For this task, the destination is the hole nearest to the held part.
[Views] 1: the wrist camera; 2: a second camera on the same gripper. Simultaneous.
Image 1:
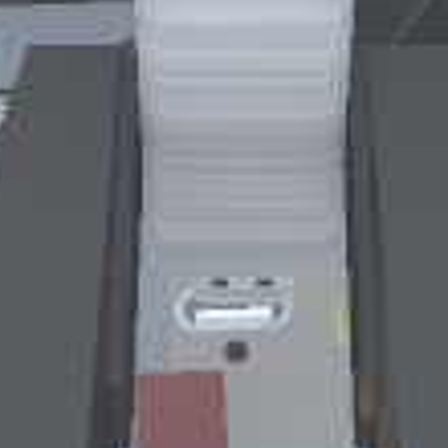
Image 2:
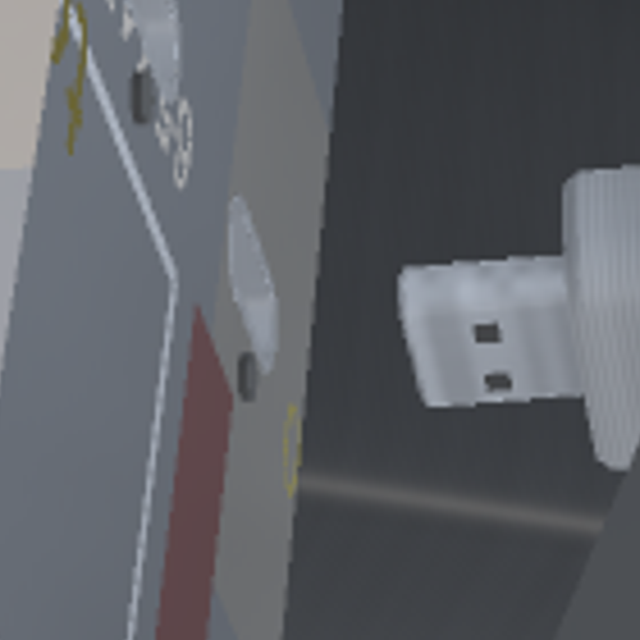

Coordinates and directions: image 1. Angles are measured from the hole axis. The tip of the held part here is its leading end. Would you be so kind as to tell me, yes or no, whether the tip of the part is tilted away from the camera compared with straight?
No

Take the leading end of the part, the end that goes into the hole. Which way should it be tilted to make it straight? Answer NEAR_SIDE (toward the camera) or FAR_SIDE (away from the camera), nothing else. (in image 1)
FAR_SIDE

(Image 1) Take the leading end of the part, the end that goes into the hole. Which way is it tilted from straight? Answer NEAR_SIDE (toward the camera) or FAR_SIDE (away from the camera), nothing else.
NEAR_SIDE

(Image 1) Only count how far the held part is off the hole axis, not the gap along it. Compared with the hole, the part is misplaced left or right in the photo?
Right

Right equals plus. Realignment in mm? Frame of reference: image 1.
-1 mm

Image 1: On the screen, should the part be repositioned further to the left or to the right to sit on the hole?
It should be repositioned further to the left.

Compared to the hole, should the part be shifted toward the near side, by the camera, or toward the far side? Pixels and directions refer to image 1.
Toward the far side, 3 mm.
